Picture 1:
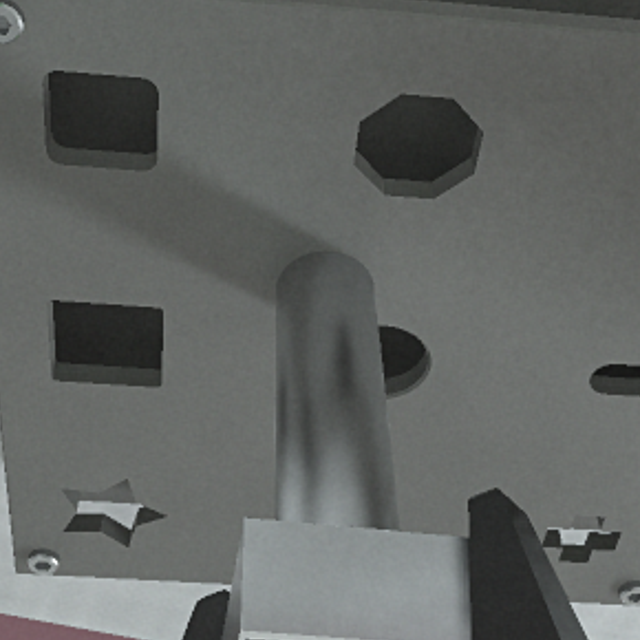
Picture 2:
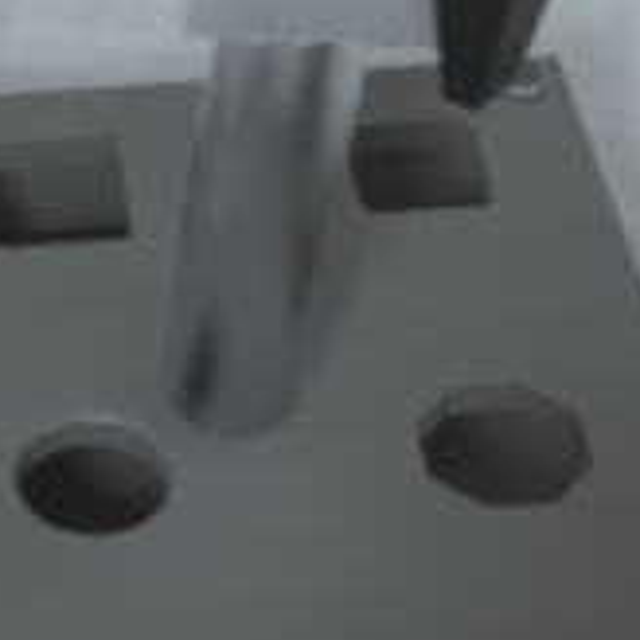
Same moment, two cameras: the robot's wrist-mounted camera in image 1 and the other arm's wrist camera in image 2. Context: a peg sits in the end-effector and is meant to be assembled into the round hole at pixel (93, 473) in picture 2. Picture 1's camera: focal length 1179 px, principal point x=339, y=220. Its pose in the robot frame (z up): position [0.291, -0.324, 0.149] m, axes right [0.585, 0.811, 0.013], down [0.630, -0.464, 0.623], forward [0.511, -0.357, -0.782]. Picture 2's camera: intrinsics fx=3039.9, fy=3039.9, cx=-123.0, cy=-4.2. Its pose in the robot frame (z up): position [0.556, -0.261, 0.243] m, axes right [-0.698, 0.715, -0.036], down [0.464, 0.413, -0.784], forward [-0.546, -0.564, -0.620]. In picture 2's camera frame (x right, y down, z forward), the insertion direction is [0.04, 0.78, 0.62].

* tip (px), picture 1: x=325, y=291
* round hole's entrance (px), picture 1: x=378, y=363
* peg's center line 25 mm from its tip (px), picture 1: x=331, y=409
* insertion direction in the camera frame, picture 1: [-0.01, -0.62, 0.78]
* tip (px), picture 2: x=228, y=385
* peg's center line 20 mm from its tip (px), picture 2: x=254, y=241
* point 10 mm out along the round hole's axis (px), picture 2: x=94, y=402
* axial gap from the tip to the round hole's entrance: 0.8 mm
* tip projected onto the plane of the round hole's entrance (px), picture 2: x=227, y=390
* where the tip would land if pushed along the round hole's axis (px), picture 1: x=325, y=287

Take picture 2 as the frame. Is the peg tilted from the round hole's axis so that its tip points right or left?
left

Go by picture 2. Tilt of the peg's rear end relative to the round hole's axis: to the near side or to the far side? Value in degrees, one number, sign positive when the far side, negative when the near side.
0

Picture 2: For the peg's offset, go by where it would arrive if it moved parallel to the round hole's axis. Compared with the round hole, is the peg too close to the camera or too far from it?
Too far

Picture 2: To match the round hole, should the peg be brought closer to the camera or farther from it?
Closer

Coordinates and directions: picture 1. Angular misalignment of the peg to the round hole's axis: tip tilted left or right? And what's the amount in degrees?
2° left

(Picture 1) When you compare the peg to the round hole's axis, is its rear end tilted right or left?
right
